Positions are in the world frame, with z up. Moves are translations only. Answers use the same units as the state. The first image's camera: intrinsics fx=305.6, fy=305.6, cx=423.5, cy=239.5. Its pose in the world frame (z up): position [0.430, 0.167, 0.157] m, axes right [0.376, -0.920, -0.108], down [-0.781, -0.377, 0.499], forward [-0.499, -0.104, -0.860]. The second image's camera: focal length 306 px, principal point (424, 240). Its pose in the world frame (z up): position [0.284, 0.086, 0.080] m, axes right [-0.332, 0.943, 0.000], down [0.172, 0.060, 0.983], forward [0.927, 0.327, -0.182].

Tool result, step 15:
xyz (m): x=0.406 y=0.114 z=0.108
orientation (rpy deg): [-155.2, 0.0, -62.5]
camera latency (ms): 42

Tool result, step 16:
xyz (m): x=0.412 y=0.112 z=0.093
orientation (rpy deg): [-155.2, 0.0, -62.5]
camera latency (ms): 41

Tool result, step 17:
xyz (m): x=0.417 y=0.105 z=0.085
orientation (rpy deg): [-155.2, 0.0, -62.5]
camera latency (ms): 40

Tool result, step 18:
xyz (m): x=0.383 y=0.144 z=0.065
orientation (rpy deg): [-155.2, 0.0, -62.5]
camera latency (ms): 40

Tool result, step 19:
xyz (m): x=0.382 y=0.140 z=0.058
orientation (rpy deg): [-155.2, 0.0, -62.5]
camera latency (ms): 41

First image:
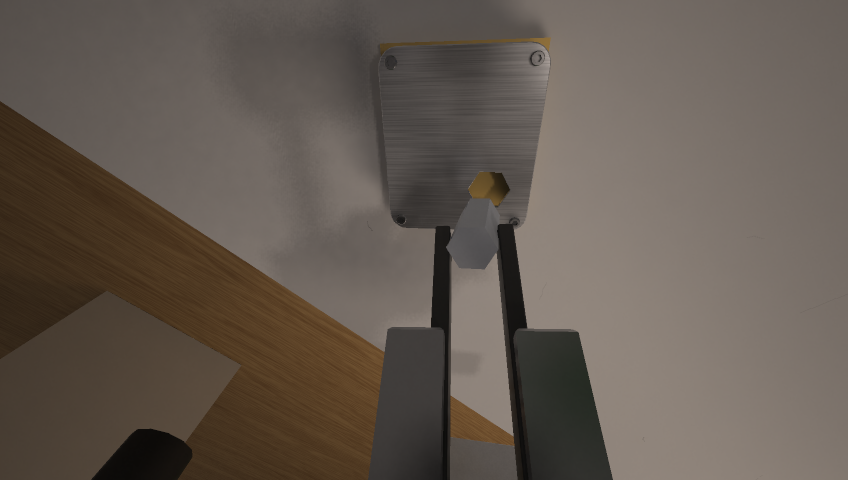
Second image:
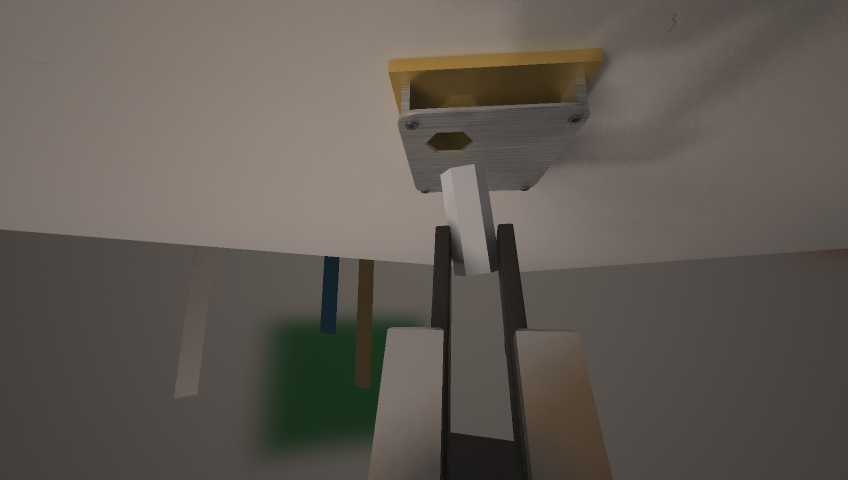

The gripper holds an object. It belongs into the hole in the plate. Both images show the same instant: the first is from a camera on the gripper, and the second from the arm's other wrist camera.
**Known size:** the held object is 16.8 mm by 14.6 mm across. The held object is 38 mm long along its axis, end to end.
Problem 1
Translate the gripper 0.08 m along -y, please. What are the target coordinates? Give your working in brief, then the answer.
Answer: Now at x=0.382 y=0.140 z=0.058
Move by x=0.000 y=-0.080 z=0.000
x: 0.382 + 0.000 = 0.382
y: 0.140 - 0.080 = 0.060
z: 0.058 + 0.000 = 0.058
Answer: x=0.382 y=0.060 z=0.058
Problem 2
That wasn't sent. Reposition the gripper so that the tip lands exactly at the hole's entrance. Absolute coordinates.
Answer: x=0.389 y=0.138 z=0.043
